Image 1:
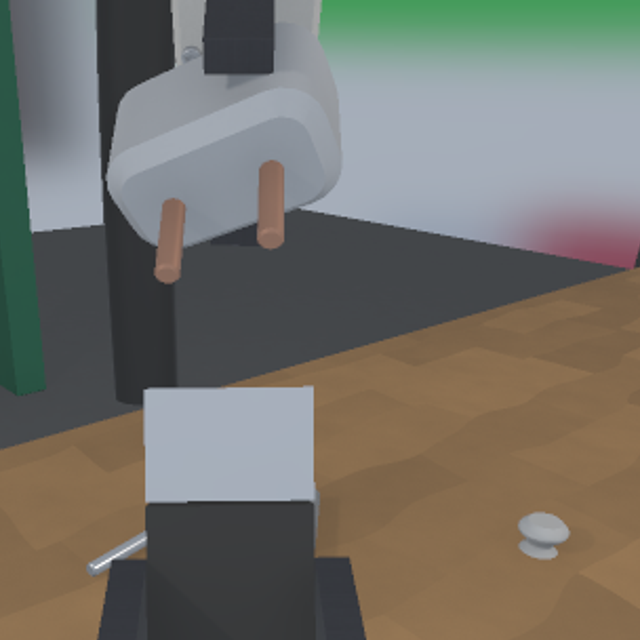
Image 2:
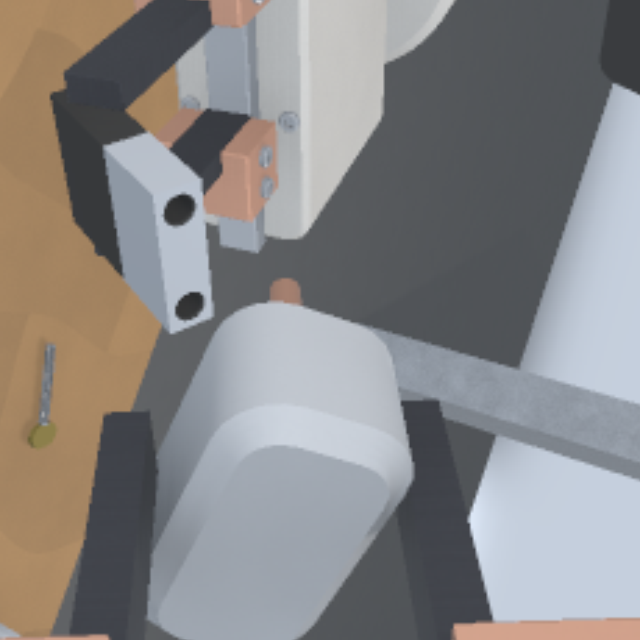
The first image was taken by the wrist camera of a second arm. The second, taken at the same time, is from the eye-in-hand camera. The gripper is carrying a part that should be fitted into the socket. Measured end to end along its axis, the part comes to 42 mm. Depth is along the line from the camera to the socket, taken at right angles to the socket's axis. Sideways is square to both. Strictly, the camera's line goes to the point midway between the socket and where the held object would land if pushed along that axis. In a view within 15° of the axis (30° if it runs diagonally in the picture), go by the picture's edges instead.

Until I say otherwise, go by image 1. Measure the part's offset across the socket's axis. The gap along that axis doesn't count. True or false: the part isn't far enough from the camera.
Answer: True
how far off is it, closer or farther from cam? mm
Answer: closer, 0.8 mm
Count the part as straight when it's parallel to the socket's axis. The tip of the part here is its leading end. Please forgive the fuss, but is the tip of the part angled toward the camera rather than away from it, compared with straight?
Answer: Yes
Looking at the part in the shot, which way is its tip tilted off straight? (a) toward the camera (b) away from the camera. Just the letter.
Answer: a
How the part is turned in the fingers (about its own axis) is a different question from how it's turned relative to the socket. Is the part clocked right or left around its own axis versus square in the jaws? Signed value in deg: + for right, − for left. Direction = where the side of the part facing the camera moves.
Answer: -24
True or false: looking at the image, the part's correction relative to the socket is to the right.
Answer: True
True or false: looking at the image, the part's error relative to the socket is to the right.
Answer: False
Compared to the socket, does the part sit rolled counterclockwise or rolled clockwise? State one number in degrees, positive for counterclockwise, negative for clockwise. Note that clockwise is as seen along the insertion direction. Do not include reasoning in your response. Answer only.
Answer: -25
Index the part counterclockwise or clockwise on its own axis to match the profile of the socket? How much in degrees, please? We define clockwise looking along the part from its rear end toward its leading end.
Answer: 25° counterclockwise
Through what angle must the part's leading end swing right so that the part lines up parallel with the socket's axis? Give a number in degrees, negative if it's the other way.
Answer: +3
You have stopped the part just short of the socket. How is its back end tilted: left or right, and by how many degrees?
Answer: Right, 3°
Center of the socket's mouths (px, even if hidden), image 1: (228, 391)
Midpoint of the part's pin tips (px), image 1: (217, 258)
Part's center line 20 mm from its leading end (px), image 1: (222, 178)
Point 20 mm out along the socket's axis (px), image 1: (227, 270)
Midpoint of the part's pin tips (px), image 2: (259, 338)
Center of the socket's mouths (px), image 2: (185, 260)
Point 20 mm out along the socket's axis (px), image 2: (248, 325)
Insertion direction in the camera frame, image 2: [-0.50, -0.53, 0.68]
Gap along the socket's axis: 21.8 mm
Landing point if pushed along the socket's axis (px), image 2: (190, 266)
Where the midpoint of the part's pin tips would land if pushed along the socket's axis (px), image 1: (218, 390)
